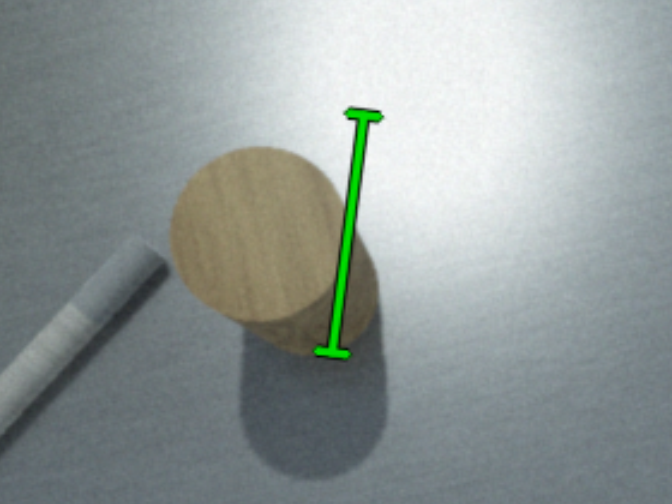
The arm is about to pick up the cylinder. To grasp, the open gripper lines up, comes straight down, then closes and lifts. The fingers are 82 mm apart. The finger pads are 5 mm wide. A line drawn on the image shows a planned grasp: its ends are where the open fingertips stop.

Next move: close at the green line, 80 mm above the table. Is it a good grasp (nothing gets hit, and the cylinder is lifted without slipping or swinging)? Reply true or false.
false
